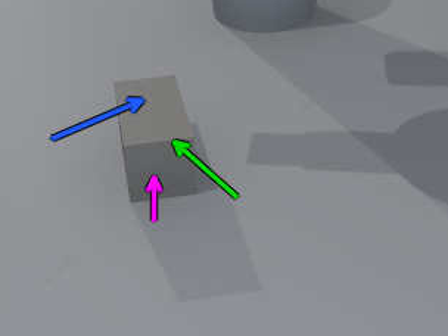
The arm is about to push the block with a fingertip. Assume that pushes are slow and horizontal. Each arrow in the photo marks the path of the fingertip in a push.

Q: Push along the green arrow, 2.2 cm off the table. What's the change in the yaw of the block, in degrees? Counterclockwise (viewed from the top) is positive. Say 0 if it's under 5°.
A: 0
